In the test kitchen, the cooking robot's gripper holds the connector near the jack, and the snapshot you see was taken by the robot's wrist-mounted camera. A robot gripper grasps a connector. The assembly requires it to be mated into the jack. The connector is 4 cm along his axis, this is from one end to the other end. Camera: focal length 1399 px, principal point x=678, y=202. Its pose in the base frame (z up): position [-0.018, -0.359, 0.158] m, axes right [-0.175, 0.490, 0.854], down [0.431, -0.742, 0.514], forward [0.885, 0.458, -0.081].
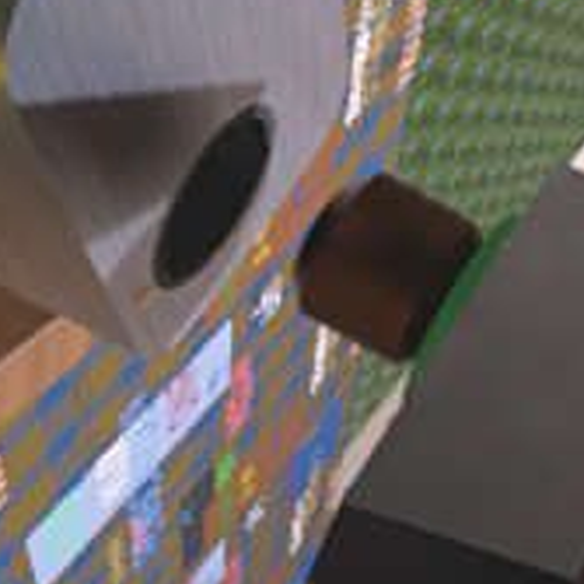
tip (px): x=324, y=230
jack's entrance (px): x=216, y=196
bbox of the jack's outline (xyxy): [161, 116, 267, 277]
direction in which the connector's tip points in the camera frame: [-0.87, -0.49, 0.02]
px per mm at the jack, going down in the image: 11.8
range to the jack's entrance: 12.7 cm
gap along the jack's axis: 8 mm
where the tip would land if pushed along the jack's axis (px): x=245, y=189
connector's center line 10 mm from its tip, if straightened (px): x=422, y=281
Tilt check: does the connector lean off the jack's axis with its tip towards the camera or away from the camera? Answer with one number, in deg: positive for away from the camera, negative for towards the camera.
-1
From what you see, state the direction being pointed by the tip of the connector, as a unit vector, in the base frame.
[-0.03, -0.06, -1.00]
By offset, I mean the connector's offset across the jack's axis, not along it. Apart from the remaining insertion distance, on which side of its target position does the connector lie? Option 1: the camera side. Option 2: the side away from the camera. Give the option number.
2
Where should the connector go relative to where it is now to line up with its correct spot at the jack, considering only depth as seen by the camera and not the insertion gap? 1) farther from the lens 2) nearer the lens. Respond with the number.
2
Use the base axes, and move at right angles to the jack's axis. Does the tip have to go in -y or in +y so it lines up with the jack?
-y
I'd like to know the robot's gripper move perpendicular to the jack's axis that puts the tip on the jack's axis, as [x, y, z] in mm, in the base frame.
[-4.9, -3.6, 0.3]
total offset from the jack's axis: 6 mm
